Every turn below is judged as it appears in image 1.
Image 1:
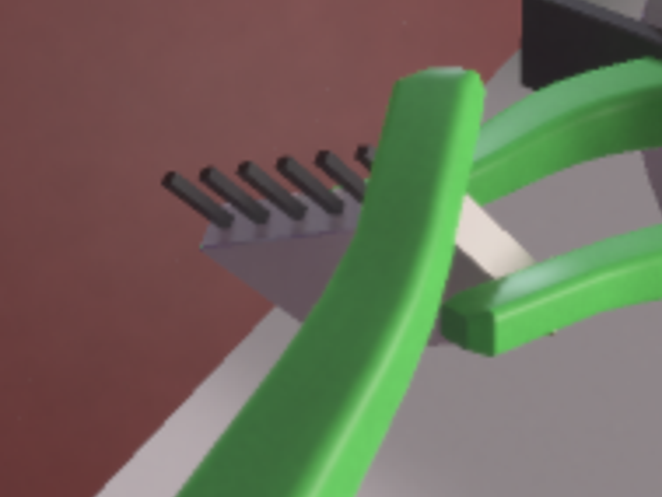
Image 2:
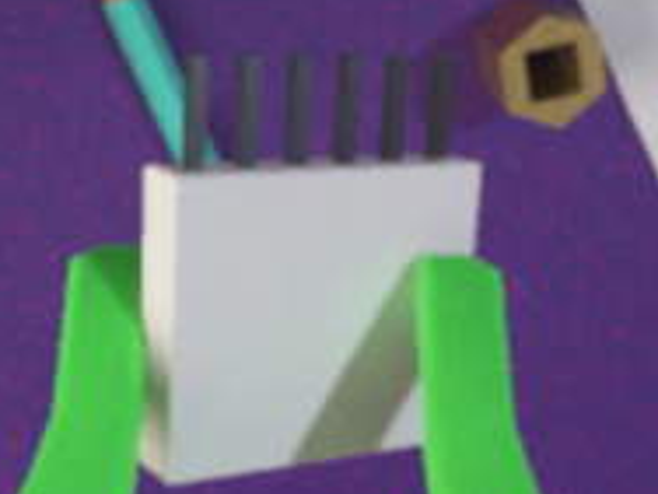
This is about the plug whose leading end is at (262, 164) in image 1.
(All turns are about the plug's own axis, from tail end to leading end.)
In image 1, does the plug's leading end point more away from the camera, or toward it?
toward
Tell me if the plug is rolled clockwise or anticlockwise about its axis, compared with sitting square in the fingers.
anticlockwise
